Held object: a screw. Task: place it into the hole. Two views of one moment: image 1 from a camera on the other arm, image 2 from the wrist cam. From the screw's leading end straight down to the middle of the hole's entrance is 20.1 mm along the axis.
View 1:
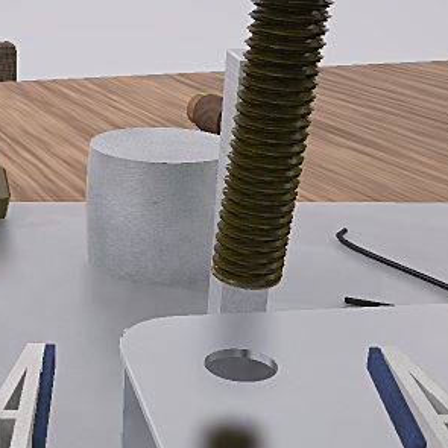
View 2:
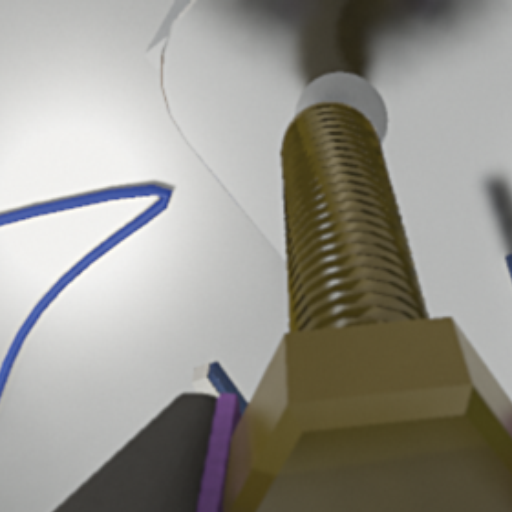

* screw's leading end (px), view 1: (245, 275)
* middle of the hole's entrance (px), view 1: (240, 364)
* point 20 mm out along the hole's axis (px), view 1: (248, 282)
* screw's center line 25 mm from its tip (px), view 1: (264, 165)
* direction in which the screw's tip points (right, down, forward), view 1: [-0.09, 0.89, 0.45]
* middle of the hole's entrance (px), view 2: (341, 122)
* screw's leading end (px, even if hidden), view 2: (330, 150)
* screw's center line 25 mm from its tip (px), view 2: (343, 228)
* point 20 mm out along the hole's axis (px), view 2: (341, 169)
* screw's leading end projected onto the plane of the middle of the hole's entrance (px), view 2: (332, 104)
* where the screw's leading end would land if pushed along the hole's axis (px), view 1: (238, 358)
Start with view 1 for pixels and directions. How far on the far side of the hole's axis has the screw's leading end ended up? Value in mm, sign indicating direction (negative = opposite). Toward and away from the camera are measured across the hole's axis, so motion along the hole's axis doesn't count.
3.3
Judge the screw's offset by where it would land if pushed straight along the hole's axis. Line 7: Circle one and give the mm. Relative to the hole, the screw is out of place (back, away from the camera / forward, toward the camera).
Back, away from the camera, 3.3 mm
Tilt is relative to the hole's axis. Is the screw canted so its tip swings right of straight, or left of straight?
Left
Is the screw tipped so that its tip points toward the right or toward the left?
Its tip points toward the left.
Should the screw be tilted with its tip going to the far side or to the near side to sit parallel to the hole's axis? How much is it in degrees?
1 deg to the near side
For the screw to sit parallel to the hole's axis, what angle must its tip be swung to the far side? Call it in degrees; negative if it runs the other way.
-1
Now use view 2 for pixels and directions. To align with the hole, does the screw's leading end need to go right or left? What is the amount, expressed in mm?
1.7 mm right
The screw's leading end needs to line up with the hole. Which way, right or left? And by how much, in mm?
1.7 mm right
